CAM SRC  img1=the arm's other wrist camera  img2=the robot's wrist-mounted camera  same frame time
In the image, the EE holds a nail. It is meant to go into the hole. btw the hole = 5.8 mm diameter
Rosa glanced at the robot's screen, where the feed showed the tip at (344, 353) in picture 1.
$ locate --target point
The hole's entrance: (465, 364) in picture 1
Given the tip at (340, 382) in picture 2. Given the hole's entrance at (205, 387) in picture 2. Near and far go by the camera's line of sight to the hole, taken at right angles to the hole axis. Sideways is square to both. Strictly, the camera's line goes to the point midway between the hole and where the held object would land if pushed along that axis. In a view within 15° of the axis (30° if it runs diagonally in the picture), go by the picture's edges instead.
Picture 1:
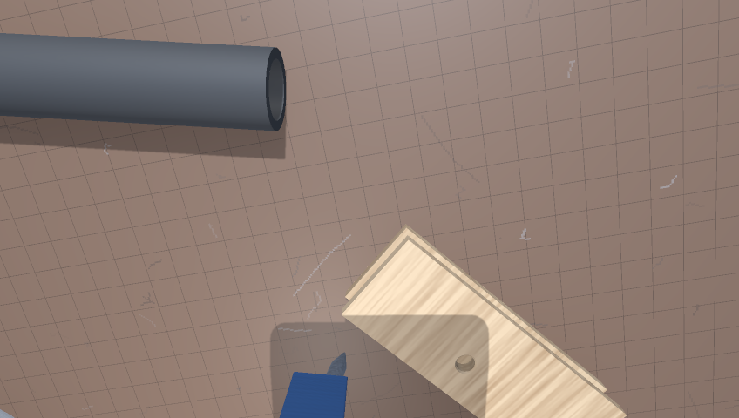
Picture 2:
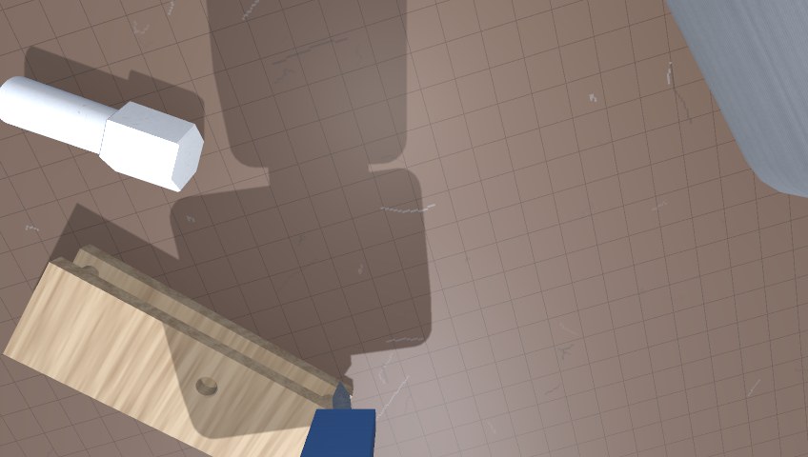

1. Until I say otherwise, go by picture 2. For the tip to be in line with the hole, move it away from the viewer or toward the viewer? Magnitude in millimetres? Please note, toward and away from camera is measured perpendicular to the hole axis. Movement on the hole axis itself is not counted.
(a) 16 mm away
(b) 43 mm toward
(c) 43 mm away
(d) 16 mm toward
a
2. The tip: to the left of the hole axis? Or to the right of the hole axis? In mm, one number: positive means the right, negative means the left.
34
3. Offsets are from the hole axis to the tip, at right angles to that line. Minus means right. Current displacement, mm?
-34 mm
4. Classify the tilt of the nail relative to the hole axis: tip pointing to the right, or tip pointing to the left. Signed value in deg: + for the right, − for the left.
-8
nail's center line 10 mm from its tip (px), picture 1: (336, 372)
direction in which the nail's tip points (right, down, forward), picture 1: [0.18, -0.22, 0.96]
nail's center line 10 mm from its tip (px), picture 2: (341, 404)
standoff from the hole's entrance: 0 mm
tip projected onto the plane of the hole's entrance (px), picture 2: (340, 382)
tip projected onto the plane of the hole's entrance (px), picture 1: (344, 352)
